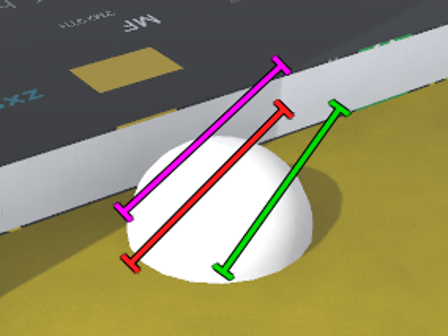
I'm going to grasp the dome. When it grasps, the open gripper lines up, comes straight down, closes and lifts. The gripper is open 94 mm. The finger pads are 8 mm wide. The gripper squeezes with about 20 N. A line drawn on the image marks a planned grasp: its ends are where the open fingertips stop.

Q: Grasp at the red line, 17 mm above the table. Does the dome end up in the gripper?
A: No.
